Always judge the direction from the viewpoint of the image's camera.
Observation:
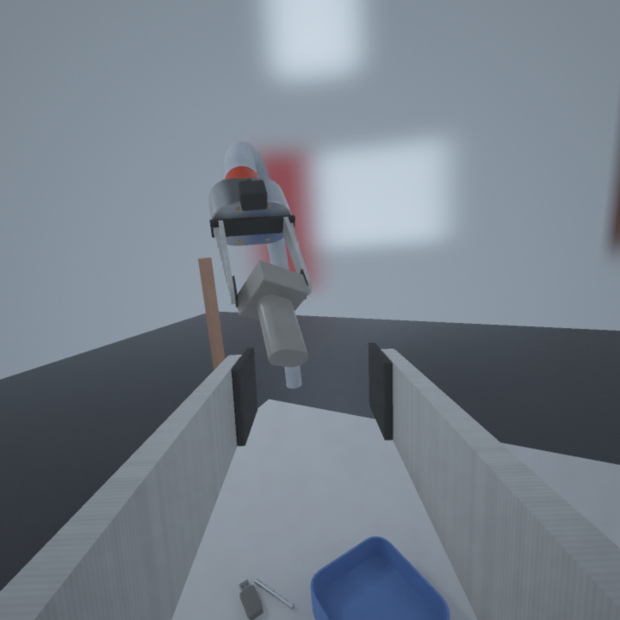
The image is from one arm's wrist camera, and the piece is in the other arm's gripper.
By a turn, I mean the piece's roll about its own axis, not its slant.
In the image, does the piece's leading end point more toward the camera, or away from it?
Toward
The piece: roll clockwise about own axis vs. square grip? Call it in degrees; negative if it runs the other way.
29
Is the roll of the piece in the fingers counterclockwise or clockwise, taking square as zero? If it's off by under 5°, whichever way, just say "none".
Clockwise
